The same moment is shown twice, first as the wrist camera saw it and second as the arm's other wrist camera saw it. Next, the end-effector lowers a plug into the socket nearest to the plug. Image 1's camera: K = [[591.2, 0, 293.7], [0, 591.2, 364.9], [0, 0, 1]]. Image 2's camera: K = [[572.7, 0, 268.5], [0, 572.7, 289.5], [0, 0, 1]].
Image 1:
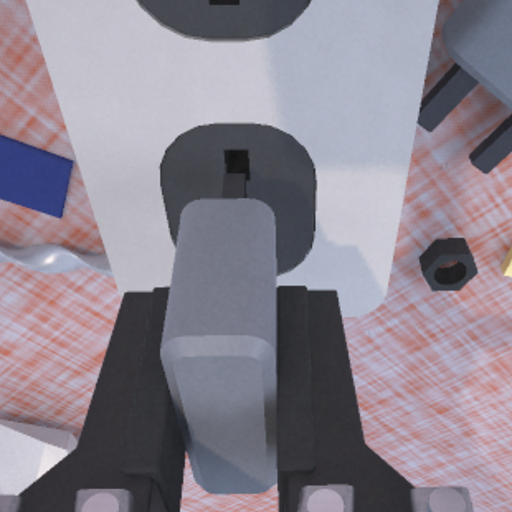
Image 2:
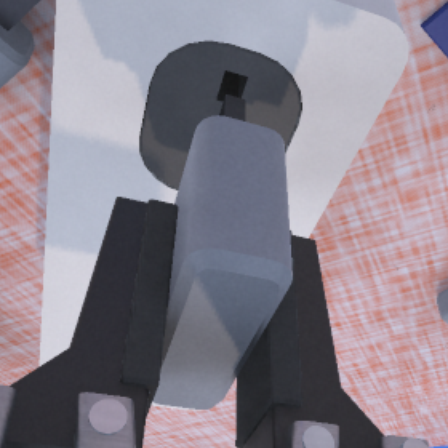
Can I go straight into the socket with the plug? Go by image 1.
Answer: Yes. It's lined up and straight, so push it straight in.
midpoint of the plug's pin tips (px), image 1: (239, 231)
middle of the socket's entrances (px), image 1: (240, 210)
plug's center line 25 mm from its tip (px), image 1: (234, 319)
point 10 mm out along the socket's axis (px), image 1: (239, 240)
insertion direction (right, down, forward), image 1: [-0.02, -0.78, 0.62]
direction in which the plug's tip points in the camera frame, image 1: [-0.02, -0.79, 0.62]
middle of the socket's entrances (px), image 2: (218, 131)
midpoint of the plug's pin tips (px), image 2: (217, 151)
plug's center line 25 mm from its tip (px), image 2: (212, 237)
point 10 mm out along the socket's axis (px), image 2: (216, 160)
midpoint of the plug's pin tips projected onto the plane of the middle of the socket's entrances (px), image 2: (218, 131)
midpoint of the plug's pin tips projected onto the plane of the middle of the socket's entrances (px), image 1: (240, 210)
